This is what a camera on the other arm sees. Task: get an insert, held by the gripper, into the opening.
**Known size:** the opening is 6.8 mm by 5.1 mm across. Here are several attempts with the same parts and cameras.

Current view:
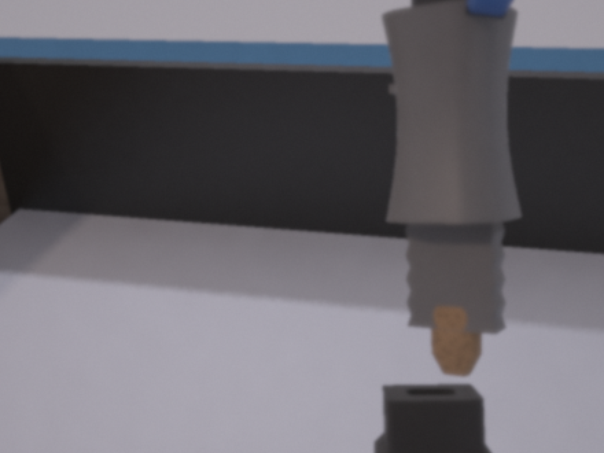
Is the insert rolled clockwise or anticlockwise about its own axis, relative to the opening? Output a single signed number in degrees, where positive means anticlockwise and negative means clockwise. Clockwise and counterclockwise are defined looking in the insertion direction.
-29
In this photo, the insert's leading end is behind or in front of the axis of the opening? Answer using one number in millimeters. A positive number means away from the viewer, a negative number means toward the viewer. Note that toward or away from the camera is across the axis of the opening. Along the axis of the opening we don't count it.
-10.5
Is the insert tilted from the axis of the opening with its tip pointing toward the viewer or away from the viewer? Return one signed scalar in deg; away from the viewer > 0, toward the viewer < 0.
6
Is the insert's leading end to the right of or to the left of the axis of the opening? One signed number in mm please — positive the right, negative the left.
3.6
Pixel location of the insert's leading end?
(457, 373)

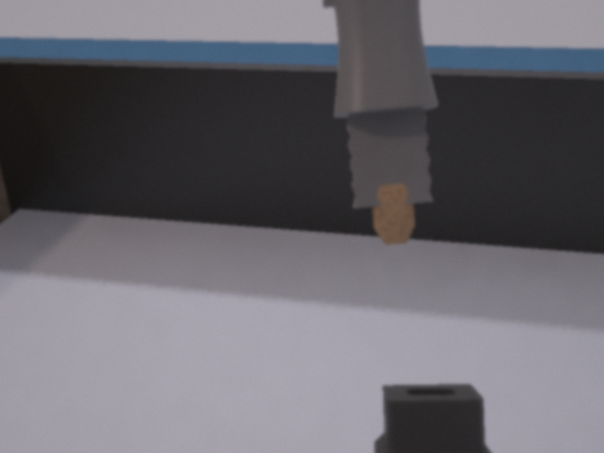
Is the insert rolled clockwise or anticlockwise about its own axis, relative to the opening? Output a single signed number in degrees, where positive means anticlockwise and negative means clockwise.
0
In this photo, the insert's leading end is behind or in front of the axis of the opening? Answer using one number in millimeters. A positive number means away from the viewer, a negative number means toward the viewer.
4.8
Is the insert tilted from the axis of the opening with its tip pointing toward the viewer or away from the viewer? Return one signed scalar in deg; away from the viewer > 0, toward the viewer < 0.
7
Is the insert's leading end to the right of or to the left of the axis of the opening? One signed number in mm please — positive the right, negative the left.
-4.4
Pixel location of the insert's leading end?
(395, 243)
